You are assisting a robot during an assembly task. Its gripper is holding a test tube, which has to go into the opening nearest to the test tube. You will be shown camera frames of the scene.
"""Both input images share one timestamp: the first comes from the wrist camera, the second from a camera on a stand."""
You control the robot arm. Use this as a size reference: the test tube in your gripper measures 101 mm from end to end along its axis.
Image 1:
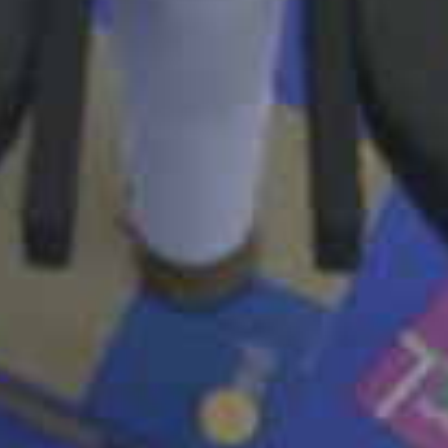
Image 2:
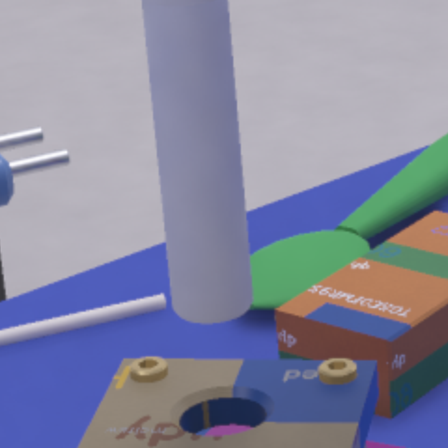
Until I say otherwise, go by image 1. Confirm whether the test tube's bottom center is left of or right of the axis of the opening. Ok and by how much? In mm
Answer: 0.0 mm
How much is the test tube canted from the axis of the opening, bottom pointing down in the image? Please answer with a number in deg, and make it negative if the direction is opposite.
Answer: 0
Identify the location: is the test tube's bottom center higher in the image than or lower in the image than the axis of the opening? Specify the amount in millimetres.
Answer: 0.1 mm lower
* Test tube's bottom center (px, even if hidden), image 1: [193, 208]
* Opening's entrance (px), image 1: [193, 246]
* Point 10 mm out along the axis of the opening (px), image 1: [193, 225]
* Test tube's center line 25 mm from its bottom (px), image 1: [194, 139]
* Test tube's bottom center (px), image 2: [213, 307]
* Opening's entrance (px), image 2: [222, 410]
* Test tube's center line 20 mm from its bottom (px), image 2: [202, 186]
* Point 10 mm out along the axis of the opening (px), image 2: [216, 352]
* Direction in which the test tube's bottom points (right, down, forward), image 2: [0.03, 0.92, 0.39]
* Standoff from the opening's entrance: 17.7 mm
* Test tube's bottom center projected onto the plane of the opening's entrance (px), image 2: [222, 410]
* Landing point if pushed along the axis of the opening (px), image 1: [193, 247]
